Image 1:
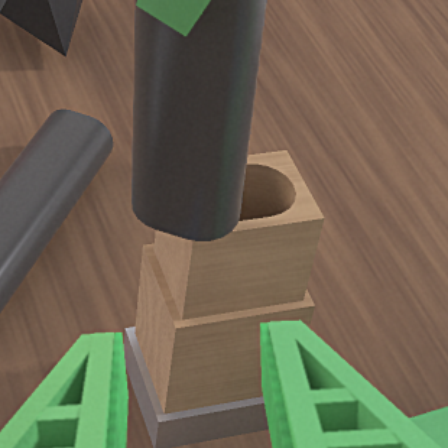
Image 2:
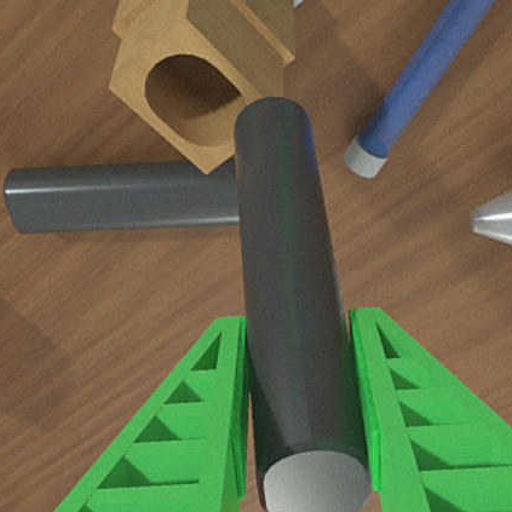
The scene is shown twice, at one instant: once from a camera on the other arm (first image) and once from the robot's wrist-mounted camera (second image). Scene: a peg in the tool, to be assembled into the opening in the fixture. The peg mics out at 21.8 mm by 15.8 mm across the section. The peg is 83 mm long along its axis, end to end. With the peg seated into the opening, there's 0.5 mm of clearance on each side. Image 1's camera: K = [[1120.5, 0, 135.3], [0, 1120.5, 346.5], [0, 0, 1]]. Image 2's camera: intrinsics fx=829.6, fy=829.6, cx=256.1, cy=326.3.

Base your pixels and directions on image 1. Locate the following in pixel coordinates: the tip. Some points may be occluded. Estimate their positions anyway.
(185, 211)
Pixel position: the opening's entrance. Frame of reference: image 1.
(242, 191)
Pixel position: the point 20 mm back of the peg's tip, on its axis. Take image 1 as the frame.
(190, 134)
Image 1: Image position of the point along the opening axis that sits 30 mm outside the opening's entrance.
(263, 70)
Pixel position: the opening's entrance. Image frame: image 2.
(196, 102)
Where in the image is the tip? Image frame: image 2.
(273, 140)
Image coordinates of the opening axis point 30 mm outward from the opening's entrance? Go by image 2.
(184, 192)
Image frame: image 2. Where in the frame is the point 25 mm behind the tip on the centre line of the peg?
(282, 218)
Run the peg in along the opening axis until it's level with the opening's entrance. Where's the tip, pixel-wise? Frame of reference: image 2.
(273, 129)
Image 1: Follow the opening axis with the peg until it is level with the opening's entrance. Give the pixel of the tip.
(183, 225)
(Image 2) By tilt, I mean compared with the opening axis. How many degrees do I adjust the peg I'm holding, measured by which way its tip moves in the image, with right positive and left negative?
4°
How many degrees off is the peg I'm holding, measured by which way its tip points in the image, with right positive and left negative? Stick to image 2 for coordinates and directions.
-4°
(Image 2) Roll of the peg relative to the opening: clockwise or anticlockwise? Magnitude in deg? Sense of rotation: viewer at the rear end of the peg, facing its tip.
37° clockwise
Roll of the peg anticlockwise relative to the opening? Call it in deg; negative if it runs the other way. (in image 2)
-37
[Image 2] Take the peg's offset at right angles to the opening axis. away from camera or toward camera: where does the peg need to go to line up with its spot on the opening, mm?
toward camera, 5.0 mm
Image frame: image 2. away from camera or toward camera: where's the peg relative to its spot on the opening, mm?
away from camera, 5.0 mm
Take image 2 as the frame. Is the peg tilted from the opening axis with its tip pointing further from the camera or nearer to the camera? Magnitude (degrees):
1° nearer
